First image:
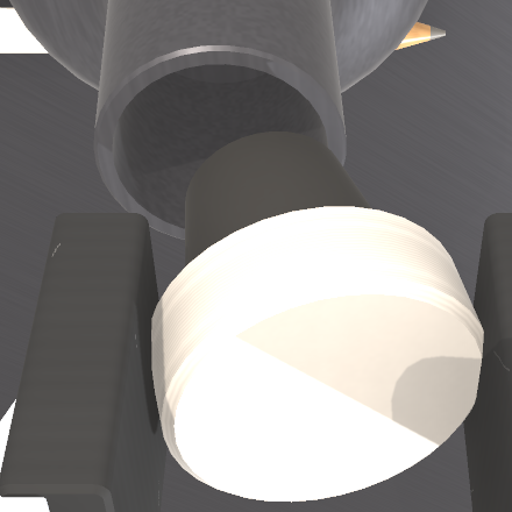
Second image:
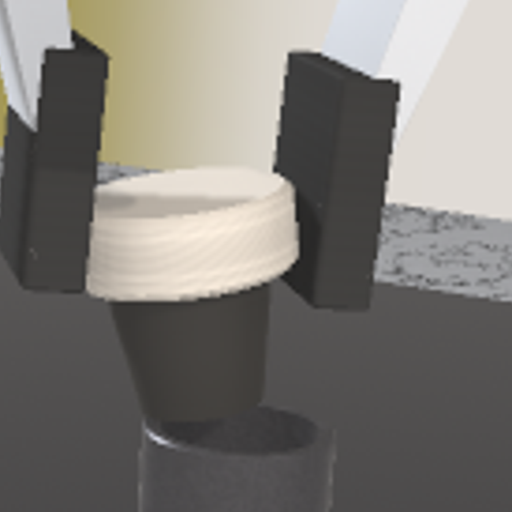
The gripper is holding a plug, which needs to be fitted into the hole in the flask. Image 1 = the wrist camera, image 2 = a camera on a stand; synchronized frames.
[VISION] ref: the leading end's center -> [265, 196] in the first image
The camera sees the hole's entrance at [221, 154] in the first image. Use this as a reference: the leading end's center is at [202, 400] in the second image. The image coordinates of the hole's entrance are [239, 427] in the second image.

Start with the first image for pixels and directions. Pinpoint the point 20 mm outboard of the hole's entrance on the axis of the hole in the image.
[222, 288]
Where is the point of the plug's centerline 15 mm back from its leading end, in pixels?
[296, 295]
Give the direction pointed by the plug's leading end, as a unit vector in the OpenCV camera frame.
[-0.23, -0.72, 0.65]
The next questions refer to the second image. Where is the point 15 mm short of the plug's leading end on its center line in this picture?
[189, 296]
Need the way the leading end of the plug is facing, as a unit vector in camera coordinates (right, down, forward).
[0.11, 0.95, 0.30]
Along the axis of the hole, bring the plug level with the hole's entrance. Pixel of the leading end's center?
[200, 419]
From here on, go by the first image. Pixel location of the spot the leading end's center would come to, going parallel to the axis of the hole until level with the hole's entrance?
[265, 180]
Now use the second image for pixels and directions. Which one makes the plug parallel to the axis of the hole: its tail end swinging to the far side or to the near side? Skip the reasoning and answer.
far side
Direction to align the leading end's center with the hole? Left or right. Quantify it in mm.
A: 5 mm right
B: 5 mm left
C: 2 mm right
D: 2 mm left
A
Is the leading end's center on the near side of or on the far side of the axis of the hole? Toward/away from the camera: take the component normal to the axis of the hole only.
far side
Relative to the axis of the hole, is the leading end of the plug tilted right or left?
right
